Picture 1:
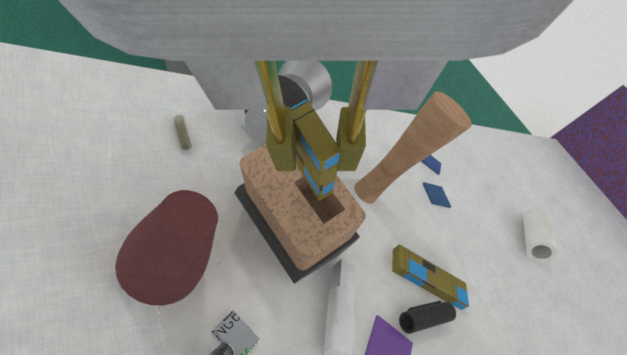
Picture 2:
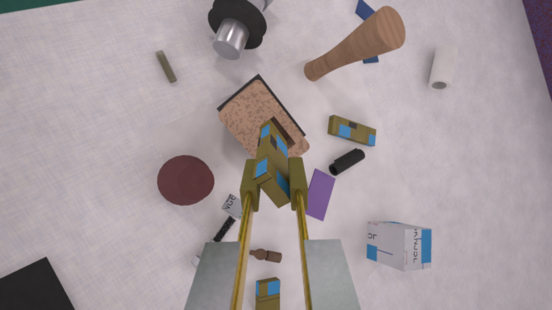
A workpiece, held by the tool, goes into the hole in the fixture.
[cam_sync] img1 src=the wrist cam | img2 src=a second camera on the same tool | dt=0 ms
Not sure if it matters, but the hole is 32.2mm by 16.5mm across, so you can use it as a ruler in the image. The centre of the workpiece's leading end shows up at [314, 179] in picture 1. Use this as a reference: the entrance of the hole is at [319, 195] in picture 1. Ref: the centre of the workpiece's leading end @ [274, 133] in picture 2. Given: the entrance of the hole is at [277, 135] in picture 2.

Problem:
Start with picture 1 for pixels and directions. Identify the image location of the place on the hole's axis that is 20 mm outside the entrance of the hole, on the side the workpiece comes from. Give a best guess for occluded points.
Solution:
[322, 183]
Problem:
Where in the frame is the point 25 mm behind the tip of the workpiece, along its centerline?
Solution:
[314, 168]
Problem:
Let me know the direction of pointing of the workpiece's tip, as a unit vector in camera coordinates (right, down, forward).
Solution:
[0.00, 0.22, 0.97]
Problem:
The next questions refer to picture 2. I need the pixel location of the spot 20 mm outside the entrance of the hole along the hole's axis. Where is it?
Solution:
[279, 141]
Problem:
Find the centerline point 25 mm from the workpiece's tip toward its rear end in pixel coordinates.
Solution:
[273, 146]
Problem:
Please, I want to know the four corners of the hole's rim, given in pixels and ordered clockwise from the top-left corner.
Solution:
[259, 127], [274, 115], [296, 143], [281, 154]
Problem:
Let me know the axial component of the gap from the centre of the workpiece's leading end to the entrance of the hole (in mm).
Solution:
13.1
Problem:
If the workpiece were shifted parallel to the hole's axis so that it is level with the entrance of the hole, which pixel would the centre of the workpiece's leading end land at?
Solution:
[272, 130]
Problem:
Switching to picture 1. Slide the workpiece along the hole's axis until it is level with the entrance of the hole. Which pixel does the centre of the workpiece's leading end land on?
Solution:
[312, 187]
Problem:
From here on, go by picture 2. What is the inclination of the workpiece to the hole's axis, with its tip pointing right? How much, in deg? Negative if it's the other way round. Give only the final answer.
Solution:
+4
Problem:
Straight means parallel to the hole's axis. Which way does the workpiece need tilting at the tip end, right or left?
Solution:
Left
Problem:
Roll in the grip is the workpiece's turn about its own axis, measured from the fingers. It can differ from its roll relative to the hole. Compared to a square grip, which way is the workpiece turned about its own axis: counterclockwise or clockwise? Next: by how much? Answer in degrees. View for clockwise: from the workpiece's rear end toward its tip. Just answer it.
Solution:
32° counterclockwise
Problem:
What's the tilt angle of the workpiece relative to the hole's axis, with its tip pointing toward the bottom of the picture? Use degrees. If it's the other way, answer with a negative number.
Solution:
-9
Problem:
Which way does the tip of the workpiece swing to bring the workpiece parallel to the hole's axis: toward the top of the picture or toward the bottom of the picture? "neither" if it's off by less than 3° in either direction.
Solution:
down
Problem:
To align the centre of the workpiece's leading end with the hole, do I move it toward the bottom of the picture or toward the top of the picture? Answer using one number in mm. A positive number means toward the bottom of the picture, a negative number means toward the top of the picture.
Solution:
+5.3
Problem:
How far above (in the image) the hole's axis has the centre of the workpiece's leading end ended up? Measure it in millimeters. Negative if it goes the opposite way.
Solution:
+5.3
